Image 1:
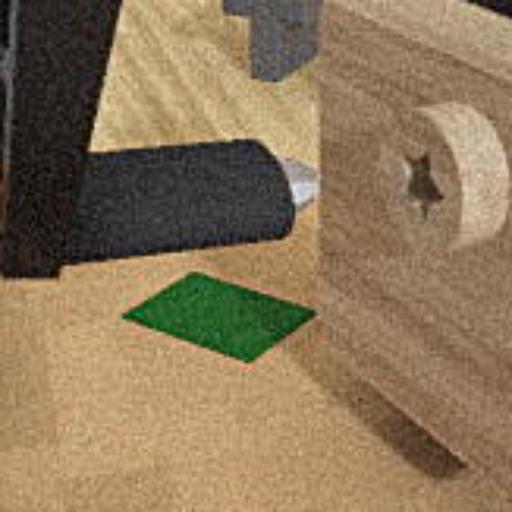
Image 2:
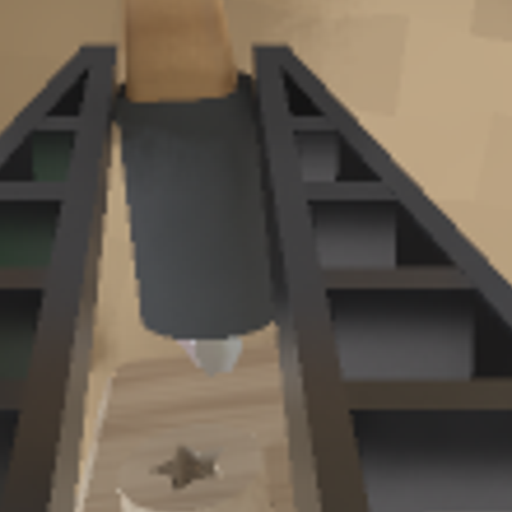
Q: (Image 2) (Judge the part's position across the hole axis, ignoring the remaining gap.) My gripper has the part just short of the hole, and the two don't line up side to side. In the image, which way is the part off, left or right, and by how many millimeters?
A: Right, 5.0 mm

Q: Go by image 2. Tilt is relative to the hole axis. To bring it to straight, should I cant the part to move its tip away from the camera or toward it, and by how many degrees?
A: Tip toward the camera, 6.4°

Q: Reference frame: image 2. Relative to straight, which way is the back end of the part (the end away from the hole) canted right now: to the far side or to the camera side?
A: Camera side

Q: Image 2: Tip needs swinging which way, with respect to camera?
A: Toward the camera.

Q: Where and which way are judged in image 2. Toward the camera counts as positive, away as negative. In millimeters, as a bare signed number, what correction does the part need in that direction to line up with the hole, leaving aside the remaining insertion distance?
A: -1.6

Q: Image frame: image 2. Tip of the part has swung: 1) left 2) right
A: 1

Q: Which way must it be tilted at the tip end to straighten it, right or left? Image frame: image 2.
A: right
